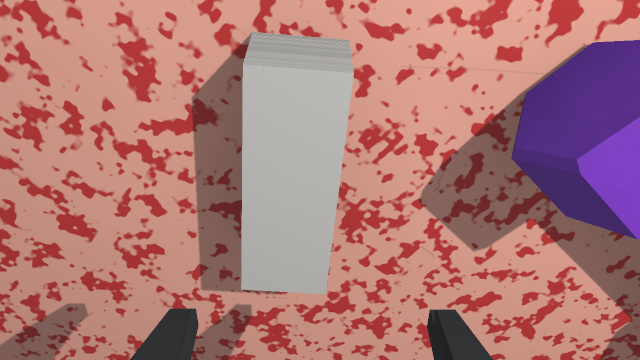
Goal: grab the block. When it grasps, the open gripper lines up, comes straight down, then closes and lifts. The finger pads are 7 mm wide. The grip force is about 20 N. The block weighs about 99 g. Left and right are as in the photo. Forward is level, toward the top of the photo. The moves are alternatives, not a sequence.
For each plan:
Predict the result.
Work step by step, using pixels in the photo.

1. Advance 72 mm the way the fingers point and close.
Open fingertips: [230, 175] and [397, 176]
Their height above the table: 17 mm
Way in: clear.
The fingers overlap it by 14 mm from their tips.
Width at the pads: 35 mm
Once gripped, the pads press on it head-on.
Weight: about 99 g
Center of mass: [291, 172], 1 mm horizontally from the middle of where it's gripped
The pads can hold that.
Answer: It's held firmly, and lifts cleanly.

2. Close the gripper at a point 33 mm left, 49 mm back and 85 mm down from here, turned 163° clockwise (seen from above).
Open fingertips: [179, 264] and [310, 232]
Their height above the table: 4 mm
Way in: a finger hits the block at [308, 267].
Answer: A finger hits the block on the way in.

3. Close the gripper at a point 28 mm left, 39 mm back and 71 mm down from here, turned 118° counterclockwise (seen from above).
Open fingertips: [208, 198] and [286, 300]
Their height above the table: 18 mm
Way in: clear.
The fingers overlap it by 13 mm from their tips.
They meet a corner or a slope.
That's too steep for friction to hold.
Answer: It slips out as the fingers close.

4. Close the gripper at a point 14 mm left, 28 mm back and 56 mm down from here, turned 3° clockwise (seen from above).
Open fingertips: [195, 253] and [360, 260]
Their height above the table: 33 mm
Way in: clear.
Between the pads: nothing. They close 2 mm short of it.
Answer: The fingers miss it, and close on air.

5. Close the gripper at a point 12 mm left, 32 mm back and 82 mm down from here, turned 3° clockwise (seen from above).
Open fingertips: [212, 221] and [360, 228]
Their height above the table: 8 mm
Way in: clear.
The fingers overlap it by 23 mm from their tips.
Width at the pads: 35 mm
Once gripped, the pads press on it head-on.
Weight: about 99 g
Center of mass: [291, 172], 33 mm horizontally from the middle of where it's gripped
The pads can hold that.
Answer: It's held firmly, and lifts cleanly.
